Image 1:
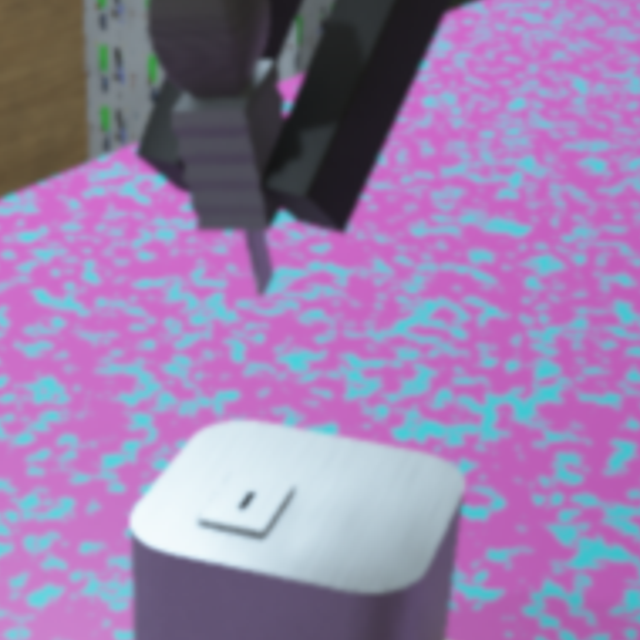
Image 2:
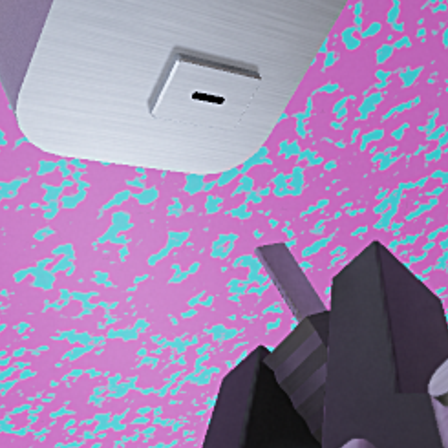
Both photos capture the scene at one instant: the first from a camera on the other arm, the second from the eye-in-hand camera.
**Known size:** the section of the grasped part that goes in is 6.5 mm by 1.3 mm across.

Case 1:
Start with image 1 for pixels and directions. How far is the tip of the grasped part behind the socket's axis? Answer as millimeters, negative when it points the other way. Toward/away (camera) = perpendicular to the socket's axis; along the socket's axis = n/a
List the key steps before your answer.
Image 1: tip at (265, 285), socket at (247, 500)
Image 2: tip at (269, 246), socket at (208, 98)
Let g be the gap along the axis, d the offset away from image 1's camera, and s the offset to the right in image 1
s ≈ 2.1 mm
In image 1 it looks 36.0 mm out along the axis: 0.86 g + 0.52 d = 36.0
In image 2 it looks -3.7 mm across the axis (right is positive): -0.85 d + 0.53 s = -3.7
Solving: g = 38.4 mm, d = 5.7 mm
=> 5.7
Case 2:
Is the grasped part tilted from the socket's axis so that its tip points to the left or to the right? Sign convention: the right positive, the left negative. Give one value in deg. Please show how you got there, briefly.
Tip at (265, 285)
30 mm back along its center line: (230, 119)
If it were straight, that would be at (271, 103)
The difference has a component of 40.3 px to the left
At about 6.47 px/mm, that's 40.3 / 6.47 = 6.2 mm
Its tail end leans asin(6.2 / 30) = 12° that way, so its tip points to the right
=> 12
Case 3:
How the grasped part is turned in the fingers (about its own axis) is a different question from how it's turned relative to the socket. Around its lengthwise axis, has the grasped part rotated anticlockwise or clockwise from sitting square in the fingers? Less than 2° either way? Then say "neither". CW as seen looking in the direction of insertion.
Anticlockwise
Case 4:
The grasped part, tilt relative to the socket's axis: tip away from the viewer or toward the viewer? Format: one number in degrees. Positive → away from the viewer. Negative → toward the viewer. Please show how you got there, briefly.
If it were straight, the grasped part would be seen about 67° from end-on
It's seen about 58° from end-on
Its tail end leans 67 - 58 = 9° toward the viewer, so its tip points away from the viewer
=> 9
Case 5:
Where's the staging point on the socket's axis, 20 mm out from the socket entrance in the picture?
(249, 400)
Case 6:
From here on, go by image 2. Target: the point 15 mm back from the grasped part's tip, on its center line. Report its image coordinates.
(318, 325)
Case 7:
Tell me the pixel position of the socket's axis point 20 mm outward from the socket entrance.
(252, 171)
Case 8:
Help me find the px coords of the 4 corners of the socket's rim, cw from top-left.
(194, 91), (225, 97), (222, 104), (190, 98)
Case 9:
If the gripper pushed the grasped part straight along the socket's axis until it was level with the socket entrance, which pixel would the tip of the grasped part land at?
(179, 91)
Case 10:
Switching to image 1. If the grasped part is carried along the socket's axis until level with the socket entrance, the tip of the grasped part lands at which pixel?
(259, 484)
